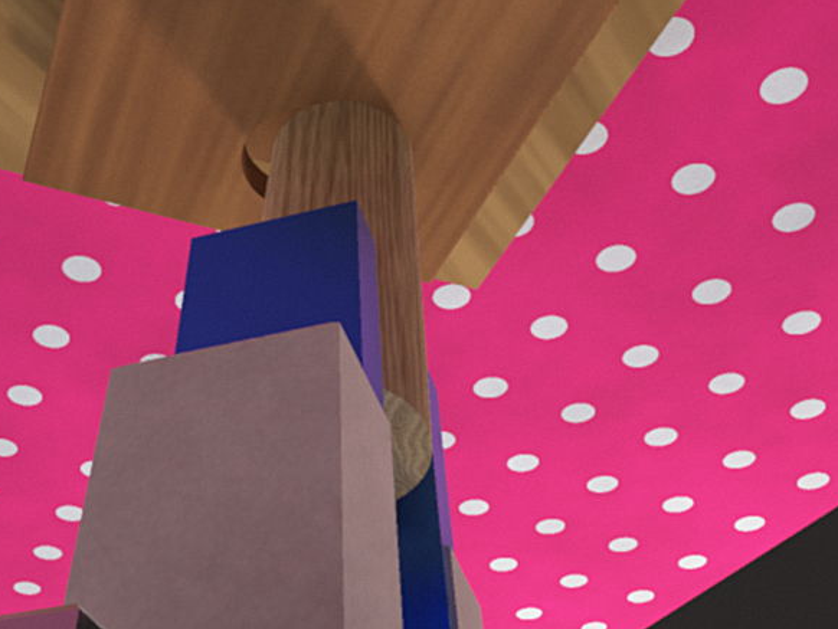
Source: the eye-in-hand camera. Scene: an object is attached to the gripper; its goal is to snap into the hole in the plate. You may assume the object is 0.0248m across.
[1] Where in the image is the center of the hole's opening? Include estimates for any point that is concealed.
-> x=313, y=162
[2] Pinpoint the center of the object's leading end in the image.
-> x=342, y=161
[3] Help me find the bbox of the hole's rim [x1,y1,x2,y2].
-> [241, 106, 384, 213]
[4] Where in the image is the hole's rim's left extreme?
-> x=241, y=162
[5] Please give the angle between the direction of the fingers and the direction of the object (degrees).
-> 8°
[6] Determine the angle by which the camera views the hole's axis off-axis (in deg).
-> 42°
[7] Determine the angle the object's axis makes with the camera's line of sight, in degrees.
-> 34°
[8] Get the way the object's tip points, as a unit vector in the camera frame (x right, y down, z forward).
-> [0.04, -0.53, 0.85]
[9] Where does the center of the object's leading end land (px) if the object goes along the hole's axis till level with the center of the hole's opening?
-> x=342, y=154
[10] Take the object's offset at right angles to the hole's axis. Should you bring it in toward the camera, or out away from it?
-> Out away from it
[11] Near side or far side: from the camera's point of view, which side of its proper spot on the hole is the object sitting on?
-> Near side
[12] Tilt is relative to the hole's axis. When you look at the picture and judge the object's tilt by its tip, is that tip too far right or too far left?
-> The tip is too far right.
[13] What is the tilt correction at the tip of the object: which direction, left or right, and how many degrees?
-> Left, 2°
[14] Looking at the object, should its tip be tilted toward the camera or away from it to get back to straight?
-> toward
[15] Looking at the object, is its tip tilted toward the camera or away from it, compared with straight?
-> away
